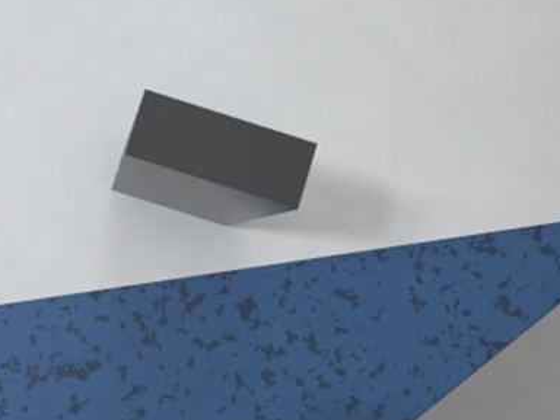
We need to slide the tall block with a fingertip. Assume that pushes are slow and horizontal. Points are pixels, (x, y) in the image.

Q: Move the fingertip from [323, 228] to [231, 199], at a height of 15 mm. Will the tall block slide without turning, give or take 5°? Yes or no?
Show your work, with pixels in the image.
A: In the image, it goes mostly left.
The center of mass is at [193, 171]. Projected to the push's height, it's at [179, 182].
The push's line passes through the center of mass.
Pushing left, through the center of mass, slides it with almost no turn.
Answer: Yes
